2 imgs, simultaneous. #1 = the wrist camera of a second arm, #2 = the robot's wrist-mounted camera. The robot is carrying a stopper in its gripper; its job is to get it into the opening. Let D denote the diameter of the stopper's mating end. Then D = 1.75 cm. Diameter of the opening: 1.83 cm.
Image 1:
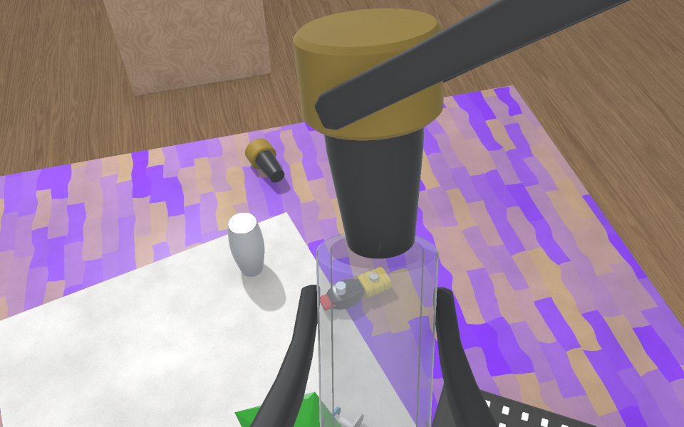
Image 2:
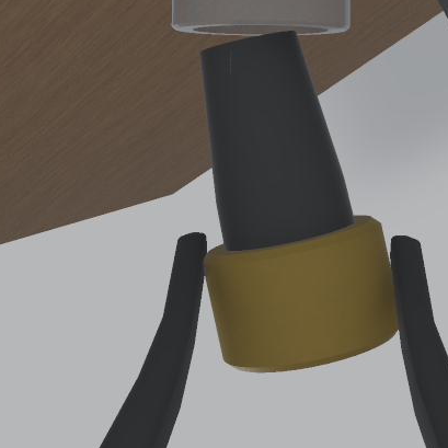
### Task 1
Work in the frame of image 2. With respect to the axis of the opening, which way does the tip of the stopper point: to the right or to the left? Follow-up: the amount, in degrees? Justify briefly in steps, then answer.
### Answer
Tip at [247, 42]
30 mm back along its center line: [295, 260]
If it were straight, that would be at [246, 264]
The difference has a component of 49.1 px to the right
At about 7.42 px/mm, that's 49.1 / 7.42 = 6.6 mm
Its back end leans asin(6.6 / 30) = 13° that way, so its tip points to the left
So: Left, 13°
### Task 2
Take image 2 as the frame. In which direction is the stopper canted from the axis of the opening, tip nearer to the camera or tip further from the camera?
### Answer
Further
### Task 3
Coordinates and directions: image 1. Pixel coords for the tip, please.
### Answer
[380, 239]
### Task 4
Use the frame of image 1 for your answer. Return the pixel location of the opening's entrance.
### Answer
[377, 249]
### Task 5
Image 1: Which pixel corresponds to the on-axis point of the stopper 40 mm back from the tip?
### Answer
[367, 36]
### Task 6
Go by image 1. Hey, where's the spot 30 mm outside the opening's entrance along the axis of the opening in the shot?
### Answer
[378, 95]
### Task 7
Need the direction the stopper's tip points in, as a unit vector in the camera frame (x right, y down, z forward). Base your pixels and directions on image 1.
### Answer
[0.09, 0.85, 0.52]
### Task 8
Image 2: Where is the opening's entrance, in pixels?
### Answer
[260, 30]
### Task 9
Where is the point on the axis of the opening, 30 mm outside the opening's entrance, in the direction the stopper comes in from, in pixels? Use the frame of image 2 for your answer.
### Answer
[258, 252]
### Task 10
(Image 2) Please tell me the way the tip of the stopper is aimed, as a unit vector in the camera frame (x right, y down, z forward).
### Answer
[-0.21, -0.98, 0.00]
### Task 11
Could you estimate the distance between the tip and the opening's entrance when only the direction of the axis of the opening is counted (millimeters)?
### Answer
1.6 mm
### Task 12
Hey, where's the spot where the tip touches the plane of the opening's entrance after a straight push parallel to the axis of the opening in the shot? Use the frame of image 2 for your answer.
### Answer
[247, 30]
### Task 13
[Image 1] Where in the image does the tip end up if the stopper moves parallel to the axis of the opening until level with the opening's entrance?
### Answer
[380, 246]
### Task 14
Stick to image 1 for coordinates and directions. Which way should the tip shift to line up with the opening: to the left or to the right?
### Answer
Left
